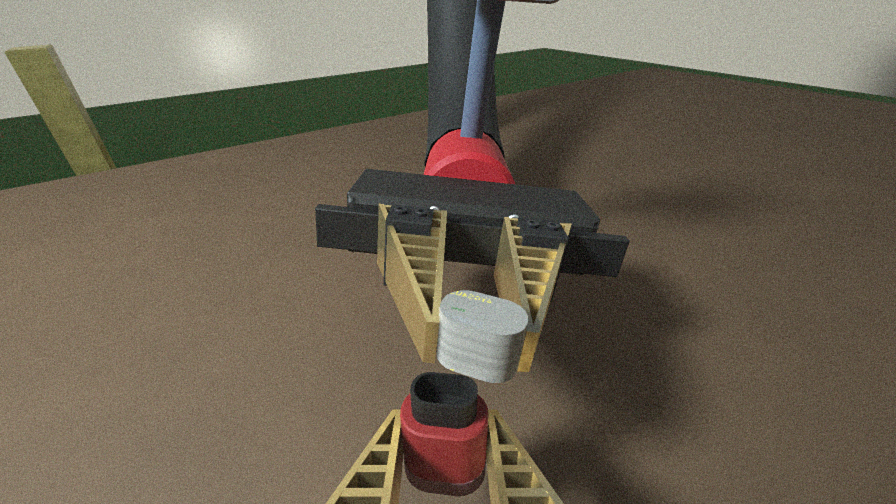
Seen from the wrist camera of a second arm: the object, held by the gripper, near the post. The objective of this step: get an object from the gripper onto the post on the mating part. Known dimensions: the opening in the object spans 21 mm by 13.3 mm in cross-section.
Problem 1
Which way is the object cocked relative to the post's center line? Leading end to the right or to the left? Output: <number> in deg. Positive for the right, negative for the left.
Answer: -5
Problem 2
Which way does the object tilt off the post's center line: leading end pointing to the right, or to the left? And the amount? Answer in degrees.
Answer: left, 5 degrees
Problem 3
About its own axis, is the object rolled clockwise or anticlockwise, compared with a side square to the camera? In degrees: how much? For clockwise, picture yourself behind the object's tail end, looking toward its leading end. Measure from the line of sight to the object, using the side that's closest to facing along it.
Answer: clockwise, 11 degrees
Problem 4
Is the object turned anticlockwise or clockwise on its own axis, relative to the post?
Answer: clockwise
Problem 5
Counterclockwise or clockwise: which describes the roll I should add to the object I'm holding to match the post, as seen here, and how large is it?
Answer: Counterclockwise, 12°.
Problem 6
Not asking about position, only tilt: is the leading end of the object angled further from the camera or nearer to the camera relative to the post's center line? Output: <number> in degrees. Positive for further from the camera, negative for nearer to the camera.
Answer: -1
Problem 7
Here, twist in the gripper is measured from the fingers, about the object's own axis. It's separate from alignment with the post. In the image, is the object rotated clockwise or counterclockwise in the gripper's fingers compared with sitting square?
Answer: clockwise
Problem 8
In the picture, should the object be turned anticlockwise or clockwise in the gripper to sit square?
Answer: anticlockwise
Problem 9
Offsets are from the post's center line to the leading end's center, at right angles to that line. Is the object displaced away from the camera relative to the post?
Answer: Yes
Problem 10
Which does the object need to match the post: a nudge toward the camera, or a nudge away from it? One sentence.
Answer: It needs a nudge toward the camera.
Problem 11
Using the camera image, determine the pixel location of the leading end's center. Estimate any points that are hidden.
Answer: (476, 358)
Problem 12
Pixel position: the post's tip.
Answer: (443, 388)
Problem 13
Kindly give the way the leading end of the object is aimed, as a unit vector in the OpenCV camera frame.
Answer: [-0.07, 0.88, 0.48]
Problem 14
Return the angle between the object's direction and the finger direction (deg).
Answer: 91 degrees
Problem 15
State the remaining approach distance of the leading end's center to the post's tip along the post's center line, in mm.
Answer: 10.3 mm
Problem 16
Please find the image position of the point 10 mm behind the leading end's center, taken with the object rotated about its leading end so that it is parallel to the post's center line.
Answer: (477, 331)
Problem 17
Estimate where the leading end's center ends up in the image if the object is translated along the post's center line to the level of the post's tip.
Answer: (475, 383)
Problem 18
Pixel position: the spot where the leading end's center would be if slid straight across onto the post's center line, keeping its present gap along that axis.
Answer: (443, 363)
